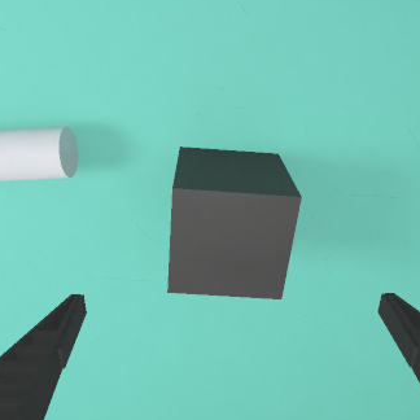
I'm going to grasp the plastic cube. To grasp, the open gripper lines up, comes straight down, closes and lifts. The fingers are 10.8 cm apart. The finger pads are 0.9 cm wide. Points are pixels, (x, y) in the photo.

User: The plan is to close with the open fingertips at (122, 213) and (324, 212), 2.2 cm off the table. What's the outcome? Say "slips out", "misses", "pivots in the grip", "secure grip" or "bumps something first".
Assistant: secure grip
